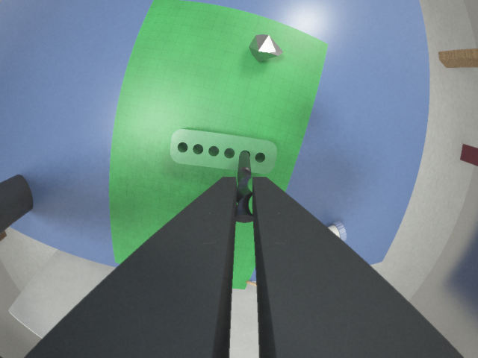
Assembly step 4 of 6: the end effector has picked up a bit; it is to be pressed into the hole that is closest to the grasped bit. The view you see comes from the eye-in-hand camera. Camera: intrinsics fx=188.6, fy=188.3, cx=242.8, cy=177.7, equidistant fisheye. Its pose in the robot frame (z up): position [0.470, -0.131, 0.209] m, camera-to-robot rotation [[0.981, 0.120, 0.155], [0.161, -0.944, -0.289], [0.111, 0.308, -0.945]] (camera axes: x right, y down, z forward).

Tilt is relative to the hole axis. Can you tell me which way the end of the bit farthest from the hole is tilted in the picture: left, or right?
Left

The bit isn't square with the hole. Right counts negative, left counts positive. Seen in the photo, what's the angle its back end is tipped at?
6.7°

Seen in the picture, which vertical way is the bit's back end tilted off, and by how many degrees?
Down, 4.4°

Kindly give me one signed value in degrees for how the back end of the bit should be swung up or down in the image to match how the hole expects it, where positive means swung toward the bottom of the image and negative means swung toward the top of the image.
-4.4°

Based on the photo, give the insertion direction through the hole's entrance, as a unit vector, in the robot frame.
[0.00, 0.00, -1.00]

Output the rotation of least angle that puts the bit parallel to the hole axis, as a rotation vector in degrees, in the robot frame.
[-5, 6, 0]

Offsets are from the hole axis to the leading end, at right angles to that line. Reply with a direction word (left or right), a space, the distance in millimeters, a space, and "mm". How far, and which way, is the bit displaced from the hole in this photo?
left 1.7 mm

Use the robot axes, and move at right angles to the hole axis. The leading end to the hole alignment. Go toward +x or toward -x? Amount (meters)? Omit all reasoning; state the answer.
+x, 0.0018 m

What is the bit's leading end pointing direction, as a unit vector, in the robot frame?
[0.10, 0.10, -0.99]

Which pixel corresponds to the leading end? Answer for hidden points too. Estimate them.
(244, 156)

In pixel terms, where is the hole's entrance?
(245, 155)

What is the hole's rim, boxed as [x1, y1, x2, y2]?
[239, 150, 250, 160]

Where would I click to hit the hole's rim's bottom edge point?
(245, 160)

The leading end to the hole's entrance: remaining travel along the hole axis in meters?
Hard to tell from nearly end-on: probably 0.0010 to 0.0200 m. A look from the side would help.

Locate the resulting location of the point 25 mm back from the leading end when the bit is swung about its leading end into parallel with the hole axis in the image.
(248, 162)

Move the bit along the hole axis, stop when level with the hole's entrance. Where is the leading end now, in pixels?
(243, 154)
